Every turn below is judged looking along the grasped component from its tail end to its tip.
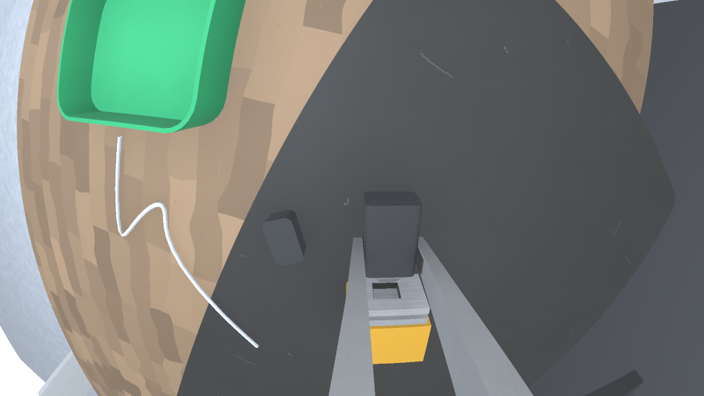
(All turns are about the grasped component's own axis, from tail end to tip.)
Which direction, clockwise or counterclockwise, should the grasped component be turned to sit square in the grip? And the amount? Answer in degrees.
0 degrees
